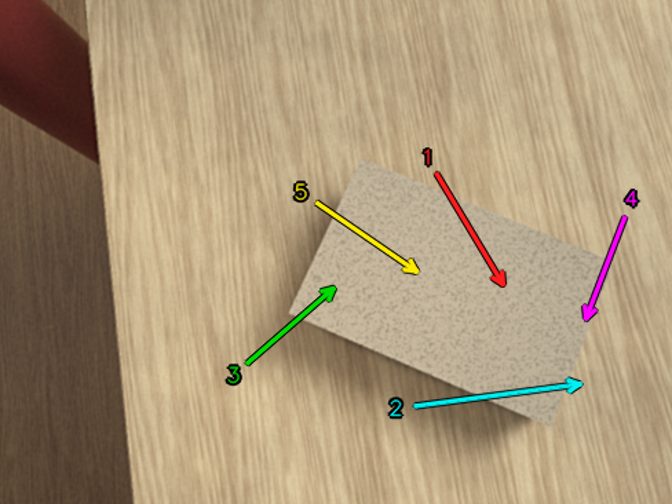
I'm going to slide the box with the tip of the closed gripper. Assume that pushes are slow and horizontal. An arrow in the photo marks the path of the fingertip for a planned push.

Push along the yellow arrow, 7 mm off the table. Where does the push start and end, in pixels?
From (317, 203) to (416, 271)

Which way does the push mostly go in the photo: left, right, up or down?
right

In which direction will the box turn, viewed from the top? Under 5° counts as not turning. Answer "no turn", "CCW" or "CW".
no turn
